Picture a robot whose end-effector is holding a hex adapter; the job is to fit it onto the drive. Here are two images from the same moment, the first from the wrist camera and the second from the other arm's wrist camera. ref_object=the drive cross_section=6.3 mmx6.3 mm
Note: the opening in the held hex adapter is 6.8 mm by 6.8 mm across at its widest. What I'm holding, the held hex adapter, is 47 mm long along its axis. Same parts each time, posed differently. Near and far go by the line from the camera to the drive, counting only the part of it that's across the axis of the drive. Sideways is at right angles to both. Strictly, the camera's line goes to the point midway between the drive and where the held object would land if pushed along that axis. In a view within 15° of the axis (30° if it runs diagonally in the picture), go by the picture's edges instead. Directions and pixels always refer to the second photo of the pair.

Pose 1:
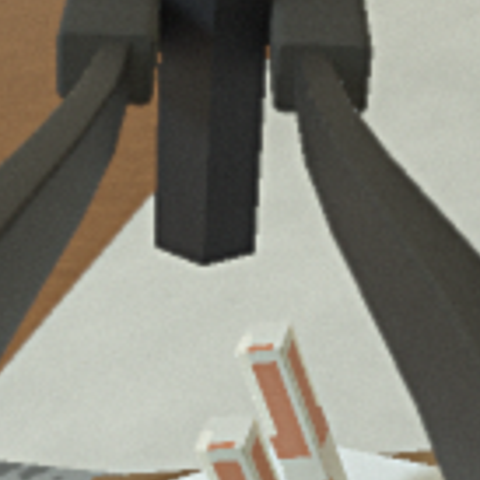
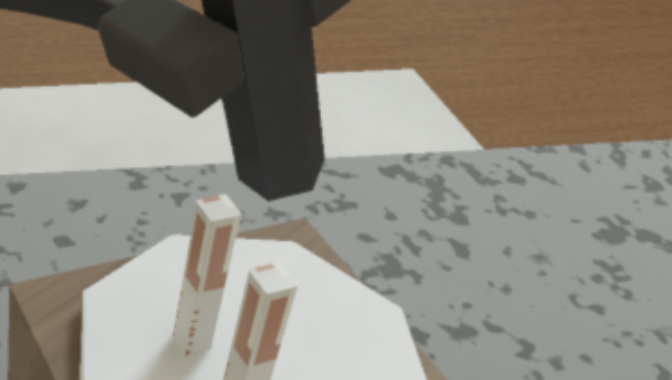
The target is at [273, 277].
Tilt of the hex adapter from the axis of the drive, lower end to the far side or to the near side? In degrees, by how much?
Far side, 14°

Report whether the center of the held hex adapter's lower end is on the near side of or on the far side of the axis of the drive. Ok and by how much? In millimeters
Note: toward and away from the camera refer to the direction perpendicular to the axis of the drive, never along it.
Far side, 4.0 mm

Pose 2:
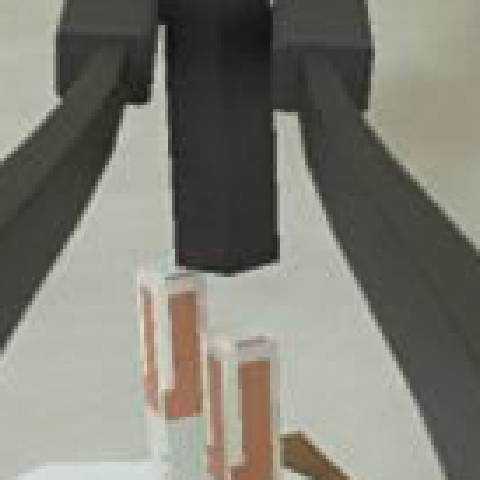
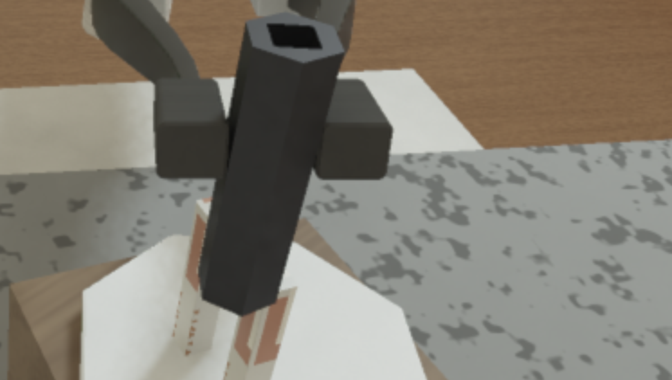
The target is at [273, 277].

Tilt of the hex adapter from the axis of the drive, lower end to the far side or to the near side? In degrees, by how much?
0°

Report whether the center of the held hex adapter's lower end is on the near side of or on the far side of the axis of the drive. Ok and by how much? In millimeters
Near side, 5.1 mm

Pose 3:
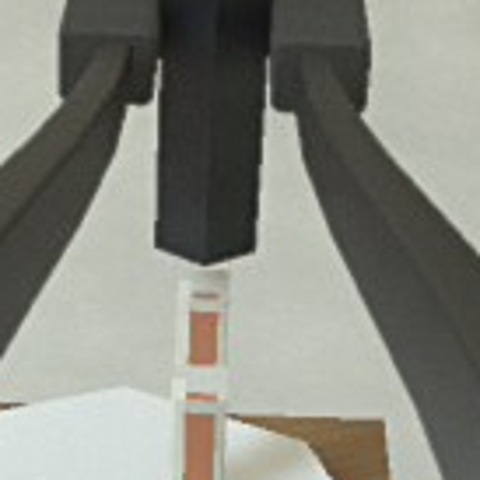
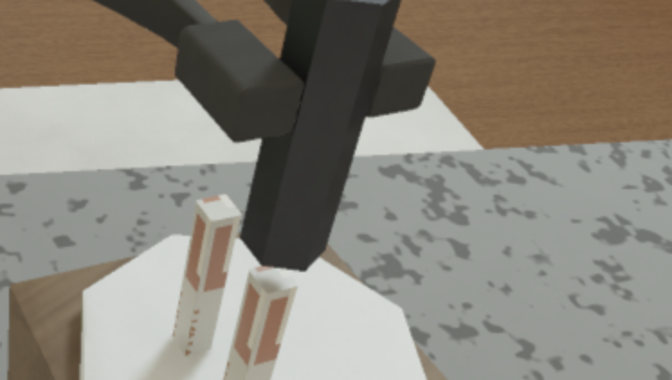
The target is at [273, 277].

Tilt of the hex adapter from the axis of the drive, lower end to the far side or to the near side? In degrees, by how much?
0°

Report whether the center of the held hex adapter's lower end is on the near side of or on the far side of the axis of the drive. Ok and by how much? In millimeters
0.0 mm

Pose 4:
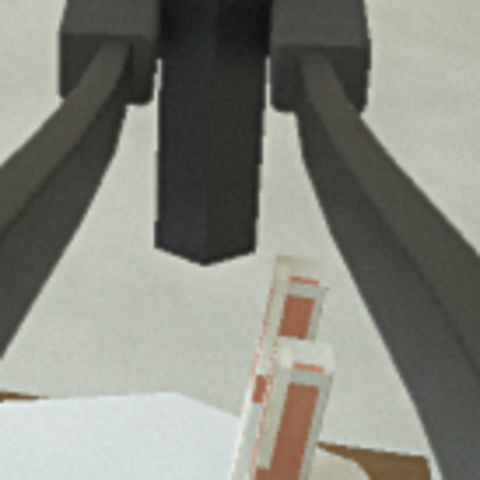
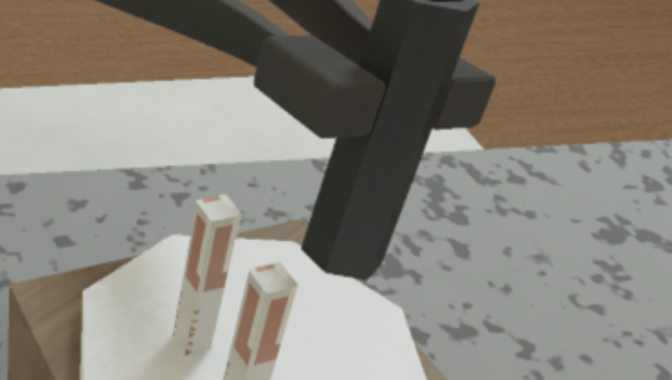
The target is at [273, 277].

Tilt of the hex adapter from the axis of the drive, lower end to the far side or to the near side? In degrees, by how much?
Near side, 9°

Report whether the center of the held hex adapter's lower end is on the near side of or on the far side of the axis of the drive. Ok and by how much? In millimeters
Far side, 7.6 mm
